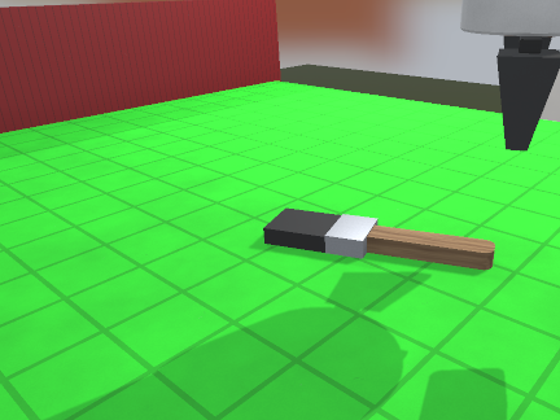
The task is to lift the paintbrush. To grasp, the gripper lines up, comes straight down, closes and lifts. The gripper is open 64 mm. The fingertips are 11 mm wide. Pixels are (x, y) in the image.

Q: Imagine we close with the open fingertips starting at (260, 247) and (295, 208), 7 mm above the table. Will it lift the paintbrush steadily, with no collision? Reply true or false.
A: true
